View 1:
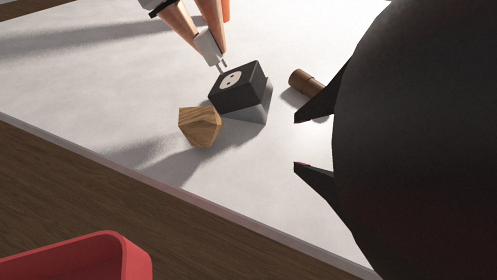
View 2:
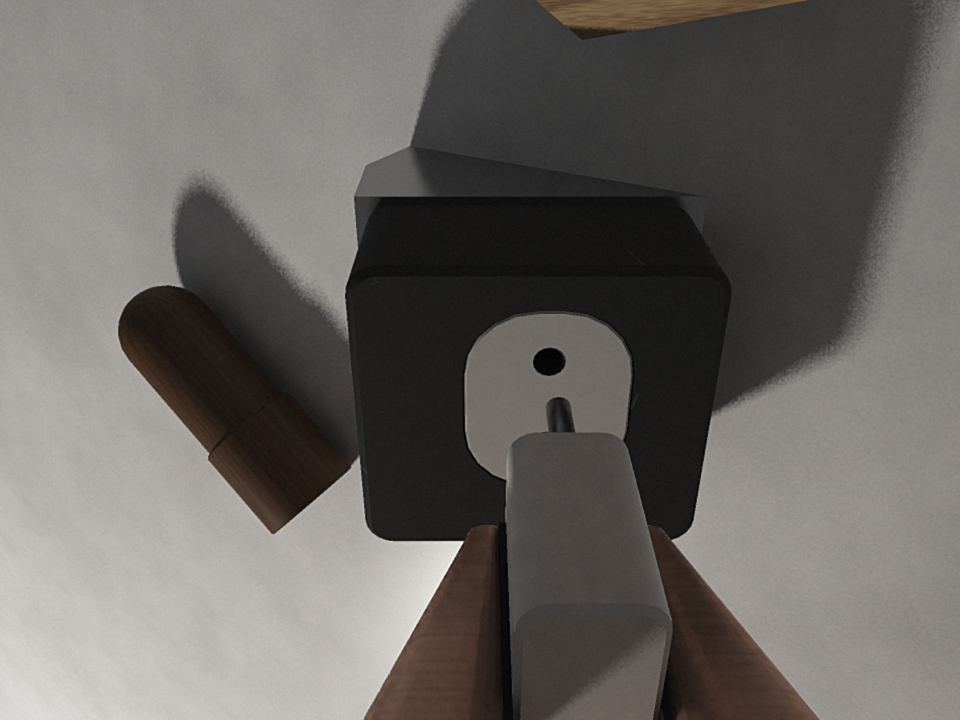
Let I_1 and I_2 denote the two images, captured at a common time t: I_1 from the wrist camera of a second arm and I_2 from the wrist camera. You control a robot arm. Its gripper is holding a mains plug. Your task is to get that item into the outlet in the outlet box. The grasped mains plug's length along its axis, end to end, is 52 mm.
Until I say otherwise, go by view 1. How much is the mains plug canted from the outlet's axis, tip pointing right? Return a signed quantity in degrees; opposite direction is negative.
0
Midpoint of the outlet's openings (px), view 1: [230, 79]
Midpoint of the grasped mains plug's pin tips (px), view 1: [224, 70]
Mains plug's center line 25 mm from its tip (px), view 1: [214, 53]
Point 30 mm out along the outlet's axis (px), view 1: [218, 60]
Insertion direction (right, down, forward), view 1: [0.44, 0.66, 0.61]
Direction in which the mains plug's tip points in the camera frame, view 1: [0.44, 0.66, 0.61]
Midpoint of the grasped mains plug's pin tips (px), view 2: [555, 451]
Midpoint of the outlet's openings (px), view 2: [547, 404]
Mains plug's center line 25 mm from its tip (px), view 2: [568, 550]
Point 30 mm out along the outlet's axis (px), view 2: [560, 506]
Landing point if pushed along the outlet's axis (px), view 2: [549, 402]
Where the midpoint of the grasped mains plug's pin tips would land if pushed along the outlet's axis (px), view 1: [230, 79]
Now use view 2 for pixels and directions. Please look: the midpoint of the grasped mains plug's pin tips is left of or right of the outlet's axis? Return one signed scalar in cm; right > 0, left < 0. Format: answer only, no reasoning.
0.04
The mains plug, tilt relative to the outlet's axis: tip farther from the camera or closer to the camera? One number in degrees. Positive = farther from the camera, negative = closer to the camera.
0
